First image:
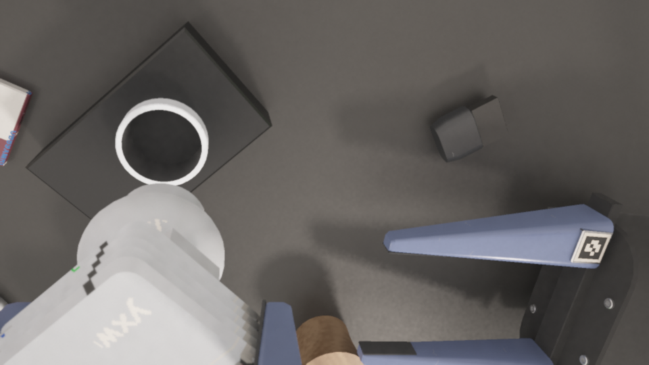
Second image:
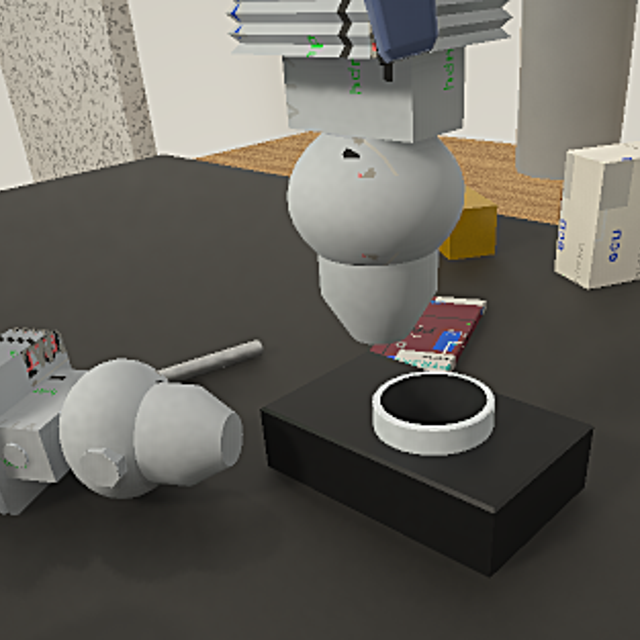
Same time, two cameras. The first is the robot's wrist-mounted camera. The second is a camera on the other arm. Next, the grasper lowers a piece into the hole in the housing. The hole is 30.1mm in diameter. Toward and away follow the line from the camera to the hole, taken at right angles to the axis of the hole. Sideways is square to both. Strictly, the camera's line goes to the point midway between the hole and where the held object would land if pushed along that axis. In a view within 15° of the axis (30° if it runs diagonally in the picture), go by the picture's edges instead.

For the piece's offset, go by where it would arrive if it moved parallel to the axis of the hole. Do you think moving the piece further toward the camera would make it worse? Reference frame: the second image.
Yes

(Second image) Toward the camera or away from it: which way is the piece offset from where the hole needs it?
Toward

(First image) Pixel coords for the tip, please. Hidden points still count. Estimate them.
(165, 206)

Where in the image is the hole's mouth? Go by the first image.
(162, 146)

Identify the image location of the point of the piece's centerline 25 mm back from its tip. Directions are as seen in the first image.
(157, 242)

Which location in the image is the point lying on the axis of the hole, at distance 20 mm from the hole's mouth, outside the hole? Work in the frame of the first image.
(156, 166)

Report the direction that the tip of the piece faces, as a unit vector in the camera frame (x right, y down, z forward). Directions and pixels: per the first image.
[-0.19, -0.41, 0.89]

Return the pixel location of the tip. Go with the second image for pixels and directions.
(380, 332)

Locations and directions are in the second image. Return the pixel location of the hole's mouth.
(433, 398)

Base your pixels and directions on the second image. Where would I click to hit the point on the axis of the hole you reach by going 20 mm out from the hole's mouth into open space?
(433, 332)

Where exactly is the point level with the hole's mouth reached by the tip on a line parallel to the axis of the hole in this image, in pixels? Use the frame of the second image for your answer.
(383, 408)

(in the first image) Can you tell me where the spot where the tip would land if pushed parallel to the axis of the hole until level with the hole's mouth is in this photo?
(171, 181)

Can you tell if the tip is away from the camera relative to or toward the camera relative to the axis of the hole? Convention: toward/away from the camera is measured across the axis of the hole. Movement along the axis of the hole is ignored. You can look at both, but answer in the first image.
away

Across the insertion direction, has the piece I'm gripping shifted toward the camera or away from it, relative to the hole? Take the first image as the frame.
It has shifted away from the camera.
